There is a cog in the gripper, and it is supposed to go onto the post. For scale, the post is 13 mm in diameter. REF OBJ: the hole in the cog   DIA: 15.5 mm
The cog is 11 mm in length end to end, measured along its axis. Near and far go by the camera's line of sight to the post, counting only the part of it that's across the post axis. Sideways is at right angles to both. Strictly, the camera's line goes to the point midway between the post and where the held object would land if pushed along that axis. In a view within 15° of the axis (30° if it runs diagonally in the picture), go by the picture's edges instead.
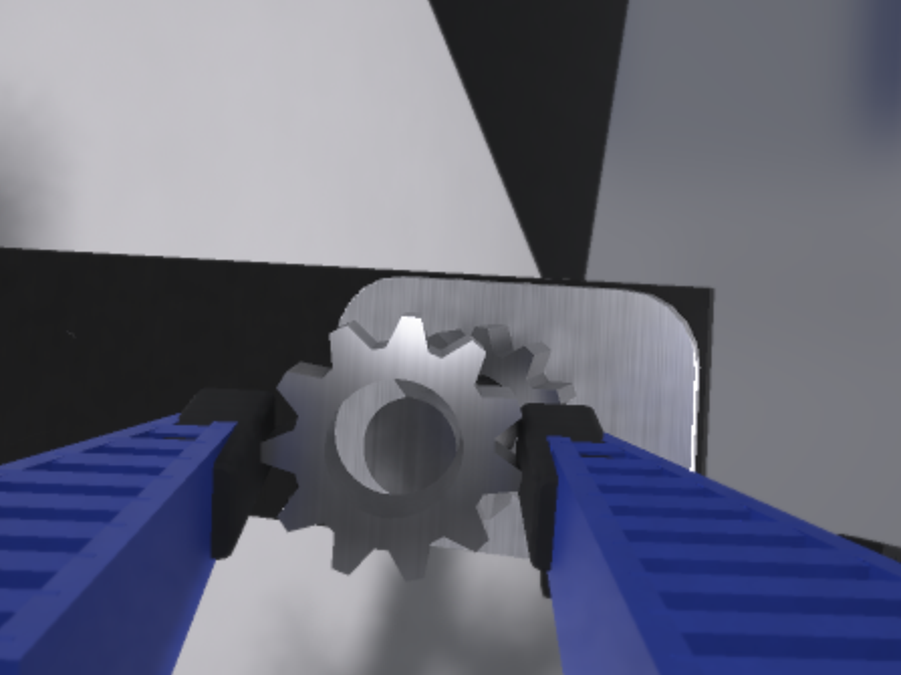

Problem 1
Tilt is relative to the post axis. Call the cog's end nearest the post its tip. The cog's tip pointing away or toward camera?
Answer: away

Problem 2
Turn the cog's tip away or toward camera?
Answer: toward

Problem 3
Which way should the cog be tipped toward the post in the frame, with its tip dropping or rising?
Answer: dropping

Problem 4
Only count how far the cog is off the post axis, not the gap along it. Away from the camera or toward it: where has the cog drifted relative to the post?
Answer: Toward it
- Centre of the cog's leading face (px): (398, 431)
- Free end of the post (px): (409, 448)
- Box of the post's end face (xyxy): [363, 398, 456, 499]
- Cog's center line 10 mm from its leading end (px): (394, 446)
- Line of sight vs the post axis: 24°
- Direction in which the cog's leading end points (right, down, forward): [-0.07, 0.04, 1.00]
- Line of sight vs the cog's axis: 10°
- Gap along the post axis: 6 mm
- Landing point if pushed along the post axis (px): (416, 424)
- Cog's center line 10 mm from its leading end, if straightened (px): (364, 444)
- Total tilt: 20°
